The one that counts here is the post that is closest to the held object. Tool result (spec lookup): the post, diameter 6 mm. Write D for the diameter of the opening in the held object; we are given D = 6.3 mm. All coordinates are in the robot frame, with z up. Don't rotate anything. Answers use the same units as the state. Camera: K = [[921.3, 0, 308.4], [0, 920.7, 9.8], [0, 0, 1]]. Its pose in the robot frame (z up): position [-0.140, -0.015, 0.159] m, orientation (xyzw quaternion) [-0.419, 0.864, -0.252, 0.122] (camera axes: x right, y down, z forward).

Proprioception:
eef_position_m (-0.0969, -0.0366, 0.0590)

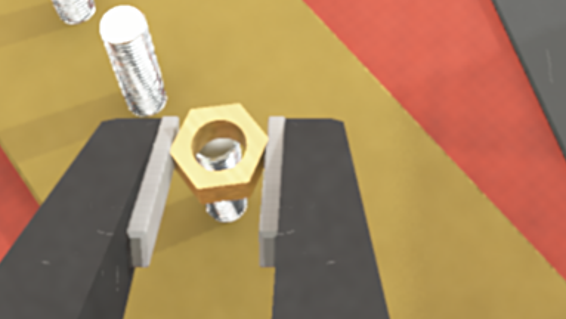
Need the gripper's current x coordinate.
-0.0969 m

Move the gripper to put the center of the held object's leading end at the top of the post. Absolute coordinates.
(-0.0927, -0.0380, 0.0570)
